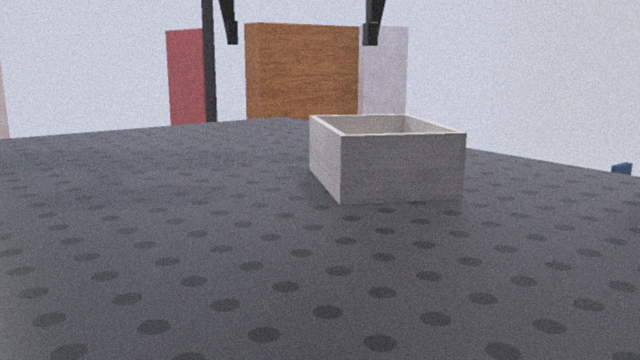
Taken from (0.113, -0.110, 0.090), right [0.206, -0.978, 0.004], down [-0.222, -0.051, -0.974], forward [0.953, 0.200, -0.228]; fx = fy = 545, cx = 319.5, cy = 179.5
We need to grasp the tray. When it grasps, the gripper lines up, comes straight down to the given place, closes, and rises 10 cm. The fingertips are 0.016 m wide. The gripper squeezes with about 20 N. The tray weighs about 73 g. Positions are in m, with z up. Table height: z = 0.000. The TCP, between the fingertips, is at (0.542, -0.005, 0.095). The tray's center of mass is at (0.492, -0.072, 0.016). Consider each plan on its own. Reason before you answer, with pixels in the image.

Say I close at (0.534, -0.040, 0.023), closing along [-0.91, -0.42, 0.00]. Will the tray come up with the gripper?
Open fingertips: (328, 130) and (363, 149)
Their height above the table: 0.023 m
Way in: clear.
The fingers overlap it by 0.019 m from their tips.
Width at the pads: 0.004 m
Once gripped, the pads press on it head-on.
Weight: about 73 g
Center of mass: (378, 160), 0.053 m horizontally from the middle of where it's gripped
The pads can hold that.
Answer: Yes.

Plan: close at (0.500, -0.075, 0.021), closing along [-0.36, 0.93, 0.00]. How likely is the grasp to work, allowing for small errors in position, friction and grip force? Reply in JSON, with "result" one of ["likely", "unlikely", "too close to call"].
Open fingertips: (314, 152) and (449, 149)
Their height above the table: 0.021 m
Way in: clear.
The fingers overlap it by 0.021 m from their tips.
Width at the pads: 0.080 m
Once gripped, the pads press on it head-on.
Weight: about 73 g
Center of mass: (378, 160), 0.008 m horizontally from the middle of where it's gripped
The pads can hold that.
Answer: {"result": "likely"}

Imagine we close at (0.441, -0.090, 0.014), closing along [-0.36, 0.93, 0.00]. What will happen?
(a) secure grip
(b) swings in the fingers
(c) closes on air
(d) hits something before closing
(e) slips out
Open fingertips: (318, 183) and (476, 178)
Their height above the table: 0.014 m
Way in: clear.
The fingers overlap it by 0.029 m from their tips.
Width at the pads: 0.079 m
Once gripped, the pads press on it head-on.
Weight: about 73 g
Center of mass: (378, 160), 0.051 m horizontally from the middle of where it's gripped
The pads can hold that.
Answer: a
